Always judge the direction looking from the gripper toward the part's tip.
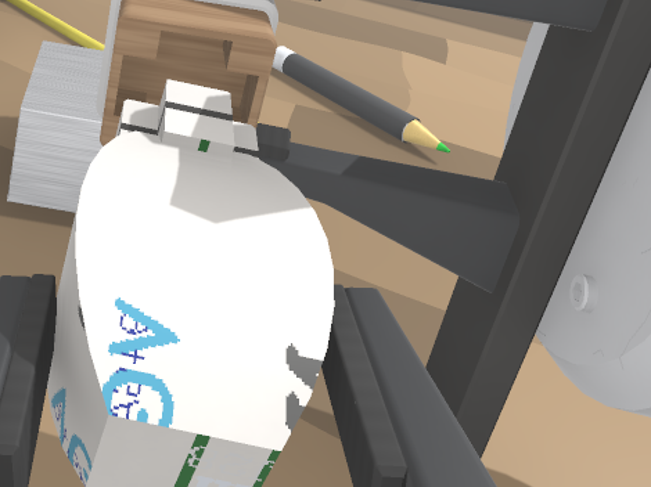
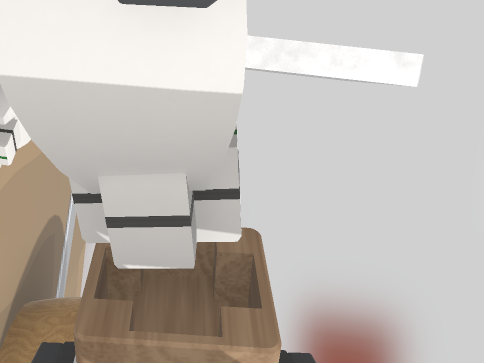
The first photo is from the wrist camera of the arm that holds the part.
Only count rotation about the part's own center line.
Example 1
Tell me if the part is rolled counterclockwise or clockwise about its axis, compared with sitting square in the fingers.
Clockwise
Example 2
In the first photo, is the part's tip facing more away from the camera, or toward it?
Away
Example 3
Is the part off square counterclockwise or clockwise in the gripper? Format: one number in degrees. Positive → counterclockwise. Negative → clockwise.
-12
